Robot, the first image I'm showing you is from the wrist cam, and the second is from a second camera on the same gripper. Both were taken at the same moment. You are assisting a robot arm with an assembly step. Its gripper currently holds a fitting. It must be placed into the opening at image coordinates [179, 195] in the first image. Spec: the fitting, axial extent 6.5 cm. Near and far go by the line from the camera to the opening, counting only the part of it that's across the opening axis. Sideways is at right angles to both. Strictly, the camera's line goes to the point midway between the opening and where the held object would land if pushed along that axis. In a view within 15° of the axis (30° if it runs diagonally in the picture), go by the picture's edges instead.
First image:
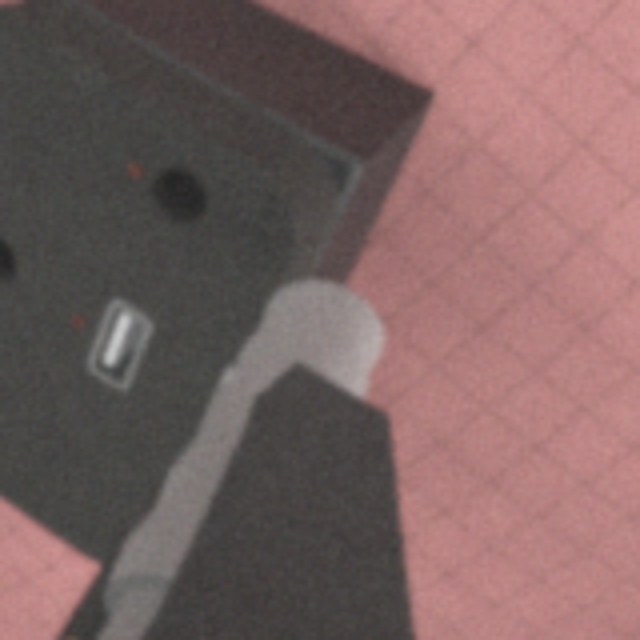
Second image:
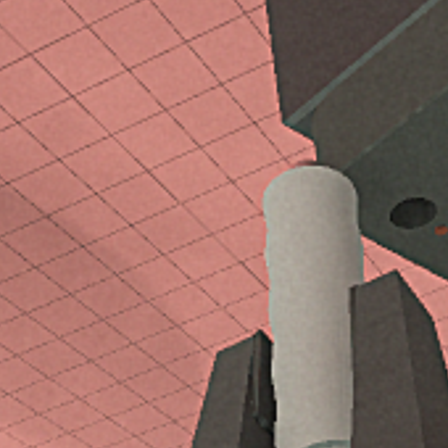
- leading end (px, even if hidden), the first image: (335, 304)
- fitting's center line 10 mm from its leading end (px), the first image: (314, 350)
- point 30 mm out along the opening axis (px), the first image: (39, 277)
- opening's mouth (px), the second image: (413, 213)
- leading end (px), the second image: (307, 174)
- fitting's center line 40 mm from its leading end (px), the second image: (328, 399)
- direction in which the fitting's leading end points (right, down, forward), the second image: [-0.10, -0.72, 0.69]
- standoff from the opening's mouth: 4.4 mm
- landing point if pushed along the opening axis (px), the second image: (303, 151)
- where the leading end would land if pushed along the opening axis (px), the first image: (346, 289)

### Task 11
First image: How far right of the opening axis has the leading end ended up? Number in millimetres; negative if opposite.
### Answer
+21.7

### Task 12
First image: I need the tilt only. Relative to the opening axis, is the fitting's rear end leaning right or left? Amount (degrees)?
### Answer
right, 8 degrees

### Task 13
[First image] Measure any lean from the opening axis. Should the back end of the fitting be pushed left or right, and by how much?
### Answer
Left, 8°
